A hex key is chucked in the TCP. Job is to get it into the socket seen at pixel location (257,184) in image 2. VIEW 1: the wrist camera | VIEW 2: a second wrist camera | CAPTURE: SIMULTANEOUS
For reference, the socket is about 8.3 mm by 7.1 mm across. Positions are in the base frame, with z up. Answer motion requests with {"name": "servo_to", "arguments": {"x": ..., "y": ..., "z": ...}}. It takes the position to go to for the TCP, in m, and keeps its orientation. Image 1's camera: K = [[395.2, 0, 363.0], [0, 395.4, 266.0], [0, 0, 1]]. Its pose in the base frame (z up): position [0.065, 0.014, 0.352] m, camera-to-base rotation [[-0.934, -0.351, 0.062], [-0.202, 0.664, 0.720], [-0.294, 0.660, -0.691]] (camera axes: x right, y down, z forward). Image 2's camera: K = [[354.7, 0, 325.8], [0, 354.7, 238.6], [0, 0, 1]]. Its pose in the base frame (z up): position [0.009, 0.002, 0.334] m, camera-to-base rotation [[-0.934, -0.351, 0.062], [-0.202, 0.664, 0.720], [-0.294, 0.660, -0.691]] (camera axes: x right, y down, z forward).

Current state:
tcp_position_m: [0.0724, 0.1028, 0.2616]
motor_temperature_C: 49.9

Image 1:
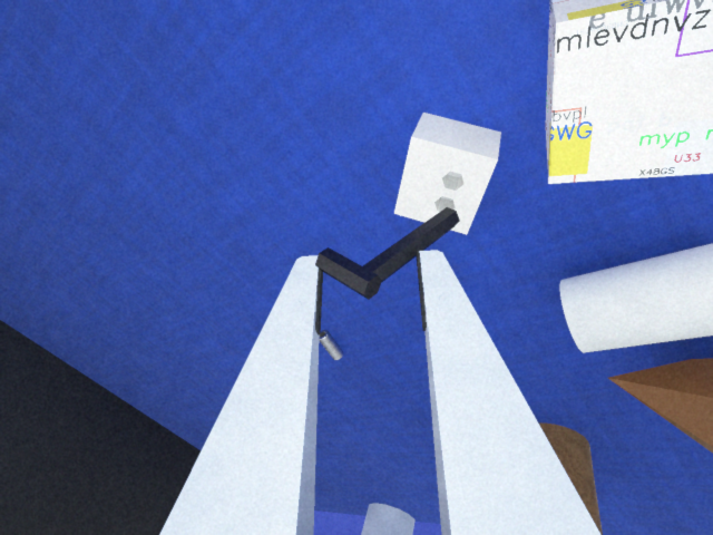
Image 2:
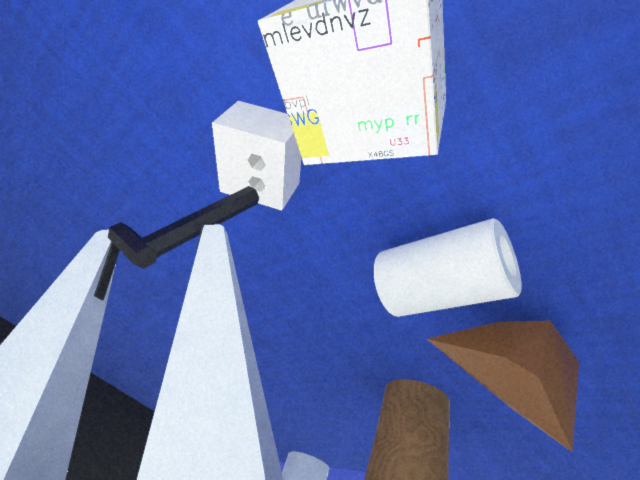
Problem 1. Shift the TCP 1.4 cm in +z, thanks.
{"name": "servo_to", "arguments": {"x": 0.0724, "y": 0.1028, "z": 0.2756}}

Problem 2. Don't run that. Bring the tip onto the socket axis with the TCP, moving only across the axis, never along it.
{"name": "servo_to", "arguments": {"x": 0.0753, "y": 0.1054, "z": 0.2616}}
